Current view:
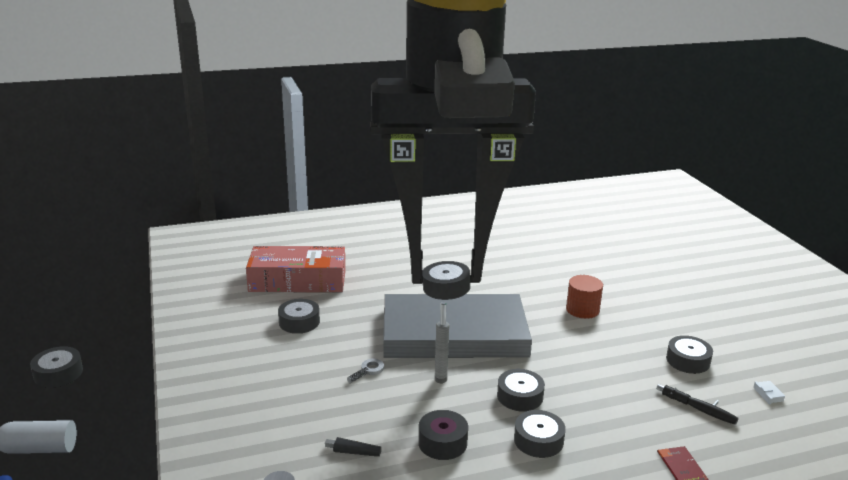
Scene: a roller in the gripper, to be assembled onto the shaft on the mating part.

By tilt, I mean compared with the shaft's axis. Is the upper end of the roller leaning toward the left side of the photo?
Yes

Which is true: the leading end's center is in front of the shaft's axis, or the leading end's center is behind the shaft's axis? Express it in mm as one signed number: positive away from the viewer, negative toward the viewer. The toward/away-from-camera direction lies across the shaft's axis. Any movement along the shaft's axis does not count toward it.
0.2

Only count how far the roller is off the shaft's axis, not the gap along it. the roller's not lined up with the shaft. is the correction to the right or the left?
to the left

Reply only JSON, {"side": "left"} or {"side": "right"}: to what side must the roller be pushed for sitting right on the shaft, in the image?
{"side": "left"}

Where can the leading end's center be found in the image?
(446, 288)

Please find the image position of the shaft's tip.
(443, 302)

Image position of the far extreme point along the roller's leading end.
(447, 277)

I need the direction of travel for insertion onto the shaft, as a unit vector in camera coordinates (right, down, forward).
[-0.03, 0.89, 0.45]

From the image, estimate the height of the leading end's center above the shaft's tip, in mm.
12.8

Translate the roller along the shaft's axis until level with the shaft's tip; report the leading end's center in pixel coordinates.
(446, 302)

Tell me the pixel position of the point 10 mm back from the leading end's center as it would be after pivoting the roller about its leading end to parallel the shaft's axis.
(447, 277)
